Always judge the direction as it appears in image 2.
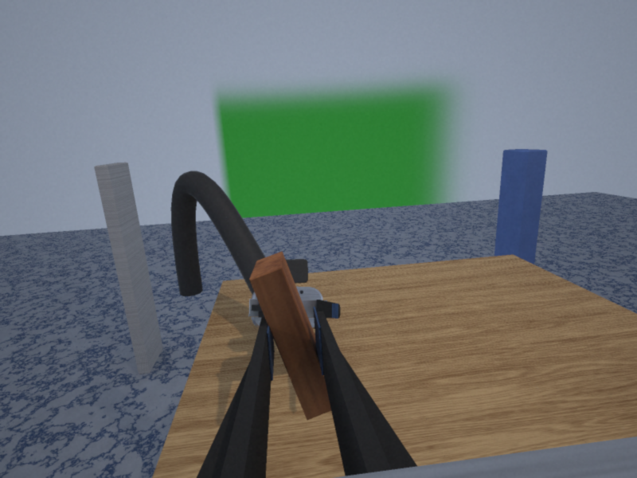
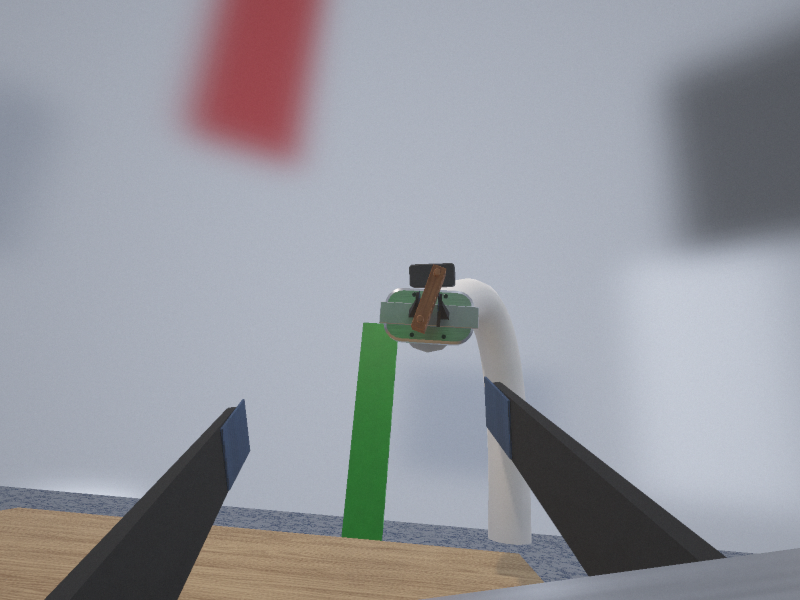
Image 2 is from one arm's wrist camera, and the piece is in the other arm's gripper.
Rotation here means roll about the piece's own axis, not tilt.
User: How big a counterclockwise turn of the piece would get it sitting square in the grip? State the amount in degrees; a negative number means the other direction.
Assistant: 17

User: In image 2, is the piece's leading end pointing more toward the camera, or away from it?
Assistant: toward
